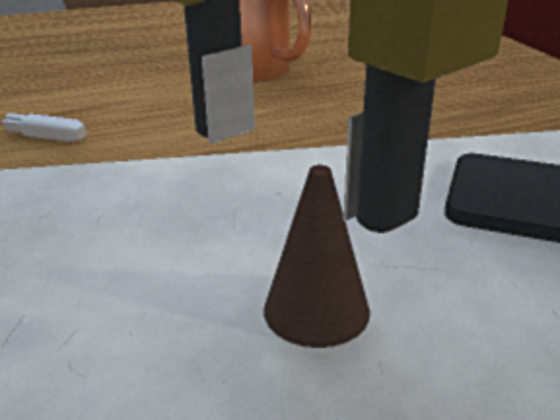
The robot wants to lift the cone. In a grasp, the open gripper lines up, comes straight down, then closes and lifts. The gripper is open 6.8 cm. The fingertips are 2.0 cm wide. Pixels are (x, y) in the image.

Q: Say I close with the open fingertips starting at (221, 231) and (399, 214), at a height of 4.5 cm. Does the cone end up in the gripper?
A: Yes.
